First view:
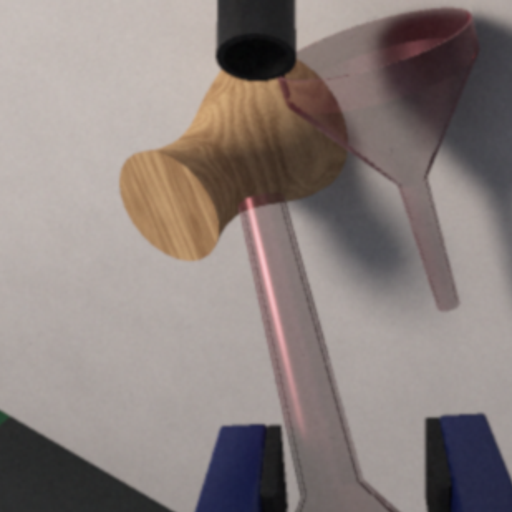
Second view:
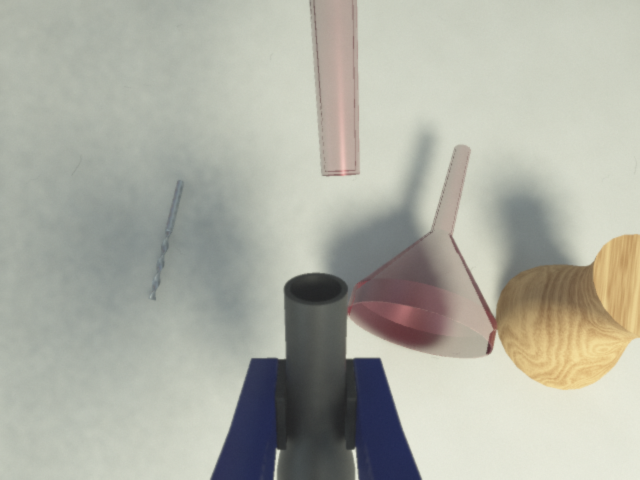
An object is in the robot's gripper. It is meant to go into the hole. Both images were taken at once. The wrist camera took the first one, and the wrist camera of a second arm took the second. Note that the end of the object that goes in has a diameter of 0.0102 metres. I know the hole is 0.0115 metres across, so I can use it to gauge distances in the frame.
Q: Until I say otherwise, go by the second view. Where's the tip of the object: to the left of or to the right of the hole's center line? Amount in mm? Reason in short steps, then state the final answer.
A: Leading end at (340, 174), hole at (315, 288)
Gap along the axis ≈ 24.3 mm
Pushed straight in, it lands at (338, 274)
Its miss has a component of 22.6 px right
Scale that way ≈ 4.39 px/mm
Offset = 22.6 / 4.39 = 5.1 mm
So: Right, 5.1 mm

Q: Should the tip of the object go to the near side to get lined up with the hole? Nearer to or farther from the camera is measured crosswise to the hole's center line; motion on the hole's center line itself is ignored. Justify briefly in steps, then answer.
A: The second view: leading end at (340, 174), hole at (315, 288)
The first view: leading end at (261, 201), hole at (256, 58)
Let g be the gap along the axis, d the offset away from the second view's camera, and s the offset to the right in the second view
s ≈ 5.2 mm
In the second view it looks 24.1 mm out along the axis: 0.86 g + 0.51 d - 0.01 s = 24.1
In the first view it looks 1.0 mm across the axis (right is positive): 0.73 d - 0.69 s = 1.0
Solving: g = 24.4 mm, d = 6.3 mm
So: Yes

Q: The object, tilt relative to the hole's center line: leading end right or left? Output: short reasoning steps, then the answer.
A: Leading end at (340, 174)
30 mm back along its center line: (334, 26)
If it were straight, that would be at (343, 23)
The difference has a component of 8.5 px left
At about 5.09 px/mm, that's 8.5 / 5.09 = 1.7 mm
Its rear end leans asin(1.7 / 30) = 3° that way, so its leading end points right
So: Right

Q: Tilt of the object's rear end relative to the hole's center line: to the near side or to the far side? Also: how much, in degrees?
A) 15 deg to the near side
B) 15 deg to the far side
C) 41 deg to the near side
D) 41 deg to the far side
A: B

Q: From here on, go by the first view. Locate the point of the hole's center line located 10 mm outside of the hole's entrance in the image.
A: (256, 106)

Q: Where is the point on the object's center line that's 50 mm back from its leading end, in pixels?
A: (334, 496)

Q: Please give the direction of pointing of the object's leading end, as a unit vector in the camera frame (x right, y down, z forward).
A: [-0.26, -0.92, 0.29]

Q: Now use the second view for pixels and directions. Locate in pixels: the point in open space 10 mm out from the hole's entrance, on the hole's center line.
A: (315, 247)

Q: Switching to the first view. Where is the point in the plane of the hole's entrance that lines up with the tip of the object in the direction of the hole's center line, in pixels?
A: (261, 84)
